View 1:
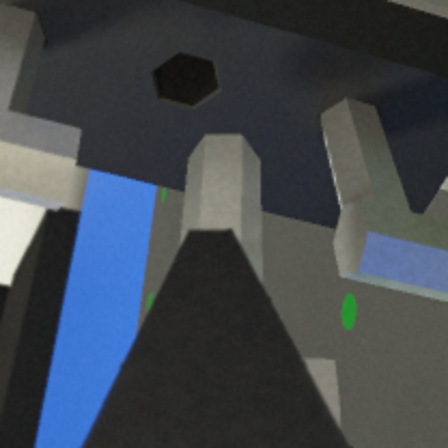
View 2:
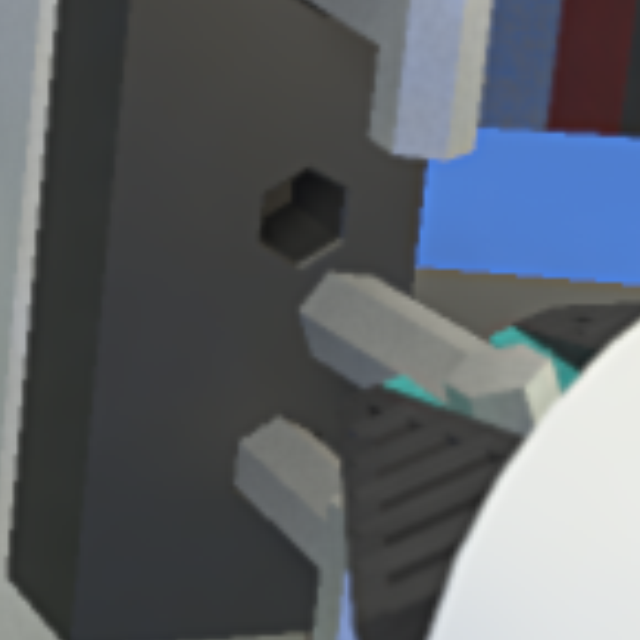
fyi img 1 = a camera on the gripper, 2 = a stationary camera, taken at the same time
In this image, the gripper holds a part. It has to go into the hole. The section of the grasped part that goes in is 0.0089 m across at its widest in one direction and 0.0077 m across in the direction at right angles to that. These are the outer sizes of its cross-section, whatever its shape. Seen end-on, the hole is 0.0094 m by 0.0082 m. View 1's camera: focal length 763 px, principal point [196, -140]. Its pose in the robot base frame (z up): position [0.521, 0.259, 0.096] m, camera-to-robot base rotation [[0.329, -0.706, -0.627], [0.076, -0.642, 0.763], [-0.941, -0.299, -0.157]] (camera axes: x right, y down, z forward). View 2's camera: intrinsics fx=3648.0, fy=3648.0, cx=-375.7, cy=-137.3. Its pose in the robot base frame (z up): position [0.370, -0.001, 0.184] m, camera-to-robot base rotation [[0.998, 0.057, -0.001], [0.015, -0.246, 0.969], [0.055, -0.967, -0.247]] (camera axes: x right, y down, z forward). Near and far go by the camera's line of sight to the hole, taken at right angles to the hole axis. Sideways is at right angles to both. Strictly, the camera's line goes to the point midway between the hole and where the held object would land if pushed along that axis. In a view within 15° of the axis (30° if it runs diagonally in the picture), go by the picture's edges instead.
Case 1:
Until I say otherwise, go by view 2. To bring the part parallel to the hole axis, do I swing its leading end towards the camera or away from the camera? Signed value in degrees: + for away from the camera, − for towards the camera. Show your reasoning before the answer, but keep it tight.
Leading end at [339, 314]
30 mm back along its center line: [508, 417]
If it were straight, that would be at [505, 448]
The difference has a component of 15.9 px towards the camera
At about 10.0 px/mm, that's 15.9 / 10.0 = 1.6 mm
Its tail end leans asin(1.6 / 30) = 3° that way, so its leading end points away from the camera
Answer: -3

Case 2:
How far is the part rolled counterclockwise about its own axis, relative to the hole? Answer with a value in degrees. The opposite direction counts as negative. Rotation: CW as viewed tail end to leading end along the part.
21

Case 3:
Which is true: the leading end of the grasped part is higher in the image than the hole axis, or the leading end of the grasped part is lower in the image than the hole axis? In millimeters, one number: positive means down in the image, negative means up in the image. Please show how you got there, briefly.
Leading end at [339, 314], hole at [304, 218]
Gap along the axis ≈ 10.6 mm
Pushed straight in, it lands at [287, 272]
Its miss has a component of 52.6 px down in the image
Scale that way ≈ 10.81 px/mm
Offset = 52.6 / 10.81 = 4.9 mm
Answer: 4.9

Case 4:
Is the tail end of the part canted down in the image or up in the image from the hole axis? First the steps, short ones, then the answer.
Leading end at [339, 314]
30 mm back along its center line: [508, 417]
If it were straight, that would be at [505, 448]
The difference has a component of 25.9 px up in the image
At about 12.16 px/mm, that's 25.9 / 12.16 = 2.1 mm
Its tail end leans asin(2.1 / 30) = 4° that way, so its leading end points down in the image
Answer: up

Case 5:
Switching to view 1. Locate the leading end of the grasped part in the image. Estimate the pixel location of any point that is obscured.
[224, 155]

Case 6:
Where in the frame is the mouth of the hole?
[186, 81]

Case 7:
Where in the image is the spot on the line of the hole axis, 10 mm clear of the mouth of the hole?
[187, 135]

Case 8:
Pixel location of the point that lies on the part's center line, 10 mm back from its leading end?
[221, 221]

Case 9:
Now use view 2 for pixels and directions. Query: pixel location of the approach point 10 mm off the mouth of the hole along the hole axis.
[353, 256]

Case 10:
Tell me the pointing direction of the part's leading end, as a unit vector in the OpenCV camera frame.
[-0.28, -0.17, 0.95]

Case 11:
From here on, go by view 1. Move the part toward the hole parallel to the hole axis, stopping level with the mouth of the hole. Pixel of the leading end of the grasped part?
[220, 97]
